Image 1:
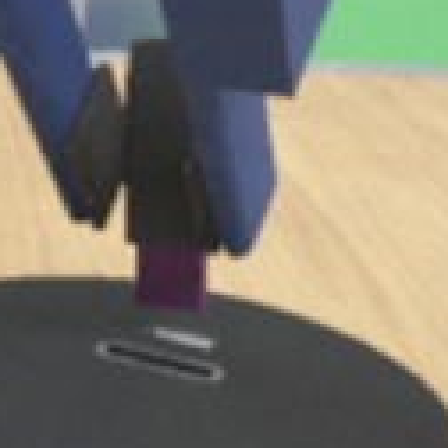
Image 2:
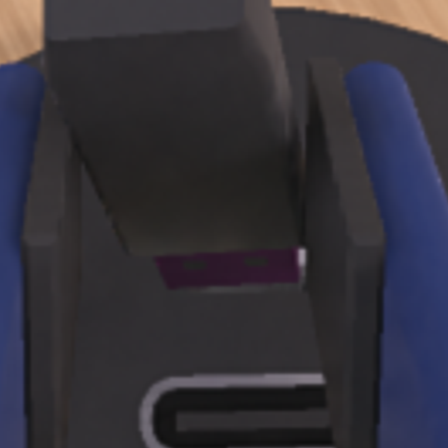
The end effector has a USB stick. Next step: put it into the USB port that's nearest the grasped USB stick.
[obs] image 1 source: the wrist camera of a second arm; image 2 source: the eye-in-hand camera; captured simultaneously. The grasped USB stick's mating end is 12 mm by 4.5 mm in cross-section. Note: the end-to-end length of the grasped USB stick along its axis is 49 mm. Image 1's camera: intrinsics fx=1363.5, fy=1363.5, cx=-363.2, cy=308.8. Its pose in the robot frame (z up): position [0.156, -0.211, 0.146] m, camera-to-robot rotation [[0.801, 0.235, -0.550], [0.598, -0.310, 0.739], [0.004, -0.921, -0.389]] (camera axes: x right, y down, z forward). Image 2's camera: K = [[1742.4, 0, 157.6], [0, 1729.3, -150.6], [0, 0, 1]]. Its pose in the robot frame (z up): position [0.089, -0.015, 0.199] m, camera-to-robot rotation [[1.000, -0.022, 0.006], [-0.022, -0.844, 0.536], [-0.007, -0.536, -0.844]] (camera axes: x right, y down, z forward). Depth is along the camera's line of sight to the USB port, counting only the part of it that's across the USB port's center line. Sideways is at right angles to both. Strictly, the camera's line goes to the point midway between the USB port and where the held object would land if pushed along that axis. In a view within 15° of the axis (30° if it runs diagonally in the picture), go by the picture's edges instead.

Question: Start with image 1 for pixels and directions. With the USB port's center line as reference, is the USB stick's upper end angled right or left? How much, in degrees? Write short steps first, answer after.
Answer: Tip at (170, 305)
30 mm back along its center line: (173, 145)
If it were straight, that would be at (197, 149)
The difference has a component of 24.2 px left
At about 5.99 px/mm, that's 24.2 / 5.99 = 4.0 mm
Its upper end leans asin(4.0 / 30) = 8° that way, so its tip points right
Answer: left, 8°

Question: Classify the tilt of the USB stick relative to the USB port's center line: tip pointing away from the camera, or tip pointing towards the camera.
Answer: towards

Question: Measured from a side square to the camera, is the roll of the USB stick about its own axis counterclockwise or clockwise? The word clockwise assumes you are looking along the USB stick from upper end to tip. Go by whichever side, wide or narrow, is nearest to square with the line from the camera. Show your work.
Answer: Across its tip, its midline runs from (138, 302) to (204, 308)
Square to the camera, that would run from (136, 304) to (205, 305)
So it's rolled about 18° clockwise
Answer: clockwise

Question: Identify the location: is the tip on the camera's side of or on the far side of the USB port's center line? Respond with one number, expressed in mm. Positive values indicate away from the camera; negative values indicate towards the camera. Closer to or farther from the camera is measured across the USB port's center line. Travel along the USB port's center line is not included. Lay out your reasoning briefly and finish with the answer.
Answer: Image 1: tip at (170, 305), USB port at (181, 336)
Image 2: tip at (233, 262), USB port at (255, 264)
Let g be the gap along the axis, d the offset away from image 1's camera, and s the offset to the right in image 1
s ≈ -2.8 mm
In image 1 it looks 5.3 mm out along the axis: 0.93 g + 0.38 d = 5.3
In image 2 it looks -0.1 mm out along the axis: 0.33 g + 0.87 d + 0.37 s = -0.1
Solving: g = 6.2 mm, d = -1.3 mm
Answer: -1.3

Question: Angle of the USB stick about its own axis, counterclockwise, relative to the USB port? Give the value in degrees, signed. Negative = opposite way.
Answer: -1
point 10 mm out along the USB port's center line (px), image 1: (190, 286)
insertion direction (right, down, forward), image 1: [0.00, 0.92, 0.39]
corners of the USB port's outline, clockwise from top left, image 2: (185, 238), (322, 235), (326, 290), (187, 293)
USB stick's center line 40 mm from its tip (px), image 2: (164, 54)
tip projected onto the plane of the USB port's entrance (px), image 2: (231, 285)
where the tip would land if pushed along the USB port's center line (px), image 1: (165, 336)
